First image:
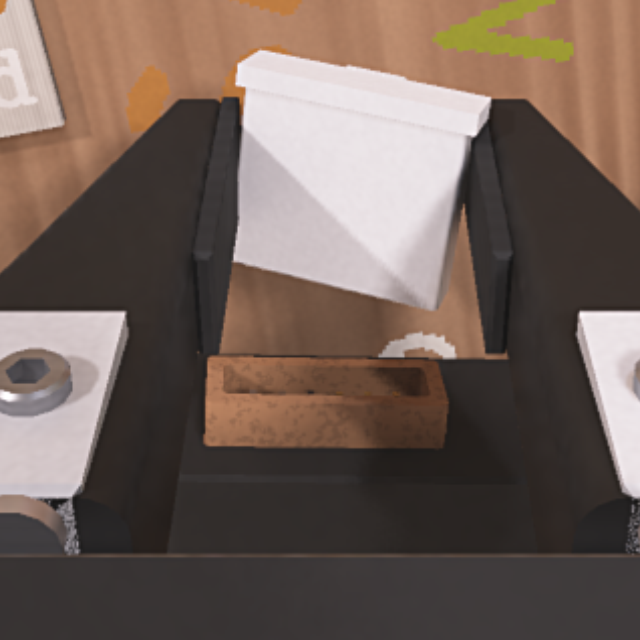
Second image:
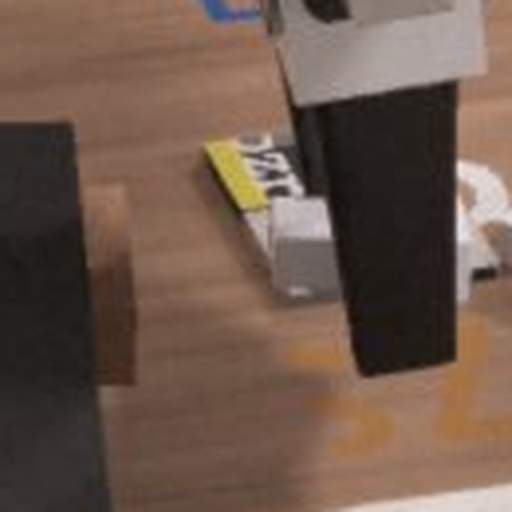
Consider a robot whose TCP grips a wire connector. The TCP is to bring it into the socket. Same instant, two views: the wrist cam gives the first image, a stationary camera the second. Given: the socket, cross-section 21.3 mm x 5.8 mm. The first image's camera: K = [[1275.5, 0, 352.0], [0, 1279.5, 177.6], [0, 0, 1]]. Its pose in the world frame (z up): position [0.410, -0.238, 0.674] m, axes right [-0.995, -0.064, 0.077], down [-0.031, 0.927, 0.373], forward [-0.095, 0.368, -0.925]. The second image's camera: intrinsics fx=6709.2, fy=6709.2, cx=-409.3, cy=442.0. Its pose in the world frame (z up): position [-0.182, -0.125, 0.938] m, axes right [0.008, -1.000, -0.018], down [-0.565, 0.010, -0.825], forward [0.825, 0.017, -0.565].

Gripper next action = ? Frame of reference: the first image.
Swing the wire connector's rear end 4° left, pivoting on its leading end. Twist it 21° counterclockwise, as seen from its rear end. Shift the wire connector 1 mm left and 5 mm farther from the camera. Then push it straight in.
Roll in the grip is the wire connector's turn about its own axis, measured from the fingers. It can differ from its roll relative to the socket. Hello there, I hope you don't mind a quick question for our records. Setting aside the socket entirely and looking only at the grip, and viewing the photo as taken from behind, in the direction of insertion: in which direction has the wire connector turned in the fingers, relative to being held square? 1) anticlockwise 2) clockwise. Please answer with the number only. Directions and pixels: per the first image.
2
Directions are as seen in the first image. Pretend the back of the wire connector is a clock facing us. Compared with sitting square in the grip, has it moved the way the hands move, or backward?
It has moved the way the hands move, 16°.
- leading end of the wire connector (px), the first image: [337, 276]
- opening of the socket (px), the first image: [325, 380]
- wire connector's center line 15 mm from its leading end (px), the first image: [358, 129]
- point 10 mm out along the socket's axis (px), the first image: [331, 294]
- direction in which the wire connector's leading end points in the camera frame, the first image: [-0.13, 0.93, 0.35]
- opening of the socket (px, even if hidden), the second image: [129, 284]
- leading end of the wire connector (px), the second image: [271, 242]
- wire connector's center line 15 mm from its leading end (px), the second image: [418, 247]
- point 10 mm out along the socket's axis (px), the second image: [226, 283]
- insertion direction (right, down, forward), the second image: [-1.00, 0.01, 0.02]
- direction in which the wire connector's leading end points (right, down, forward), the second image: [-1.00, -0.04, 0.07]
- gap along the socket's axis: 14 mm
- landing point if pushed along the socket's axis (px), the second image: [130, 244]
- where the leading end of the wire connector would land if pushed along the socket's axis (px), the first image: [329, 405]
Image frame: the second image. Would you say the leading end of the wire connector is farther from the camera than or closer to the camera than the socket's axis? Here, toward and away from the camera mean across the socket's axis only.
closer
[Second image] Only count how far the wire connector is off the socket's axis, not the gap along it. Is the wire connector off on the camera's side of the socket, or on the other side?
the camera's side
